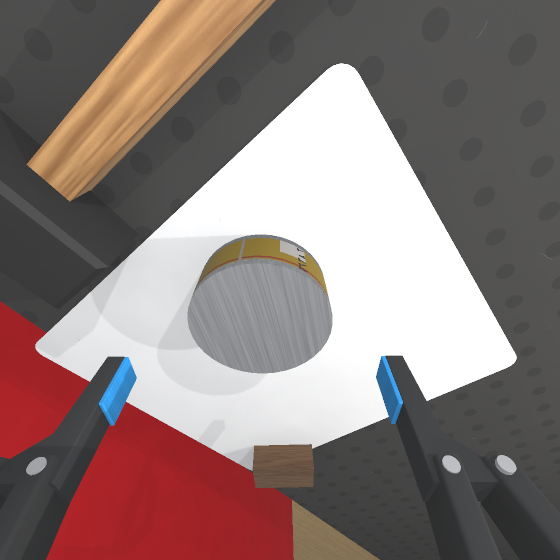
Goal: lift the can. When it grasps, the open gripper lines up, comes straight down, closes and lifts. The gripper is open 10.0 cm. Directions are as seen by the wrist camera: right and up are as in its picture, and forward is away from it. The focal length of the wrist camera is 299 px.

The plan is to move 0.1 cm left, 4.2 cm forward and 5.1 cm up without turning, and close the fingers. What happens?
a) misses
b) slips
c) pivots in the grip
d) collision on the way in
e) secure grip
b
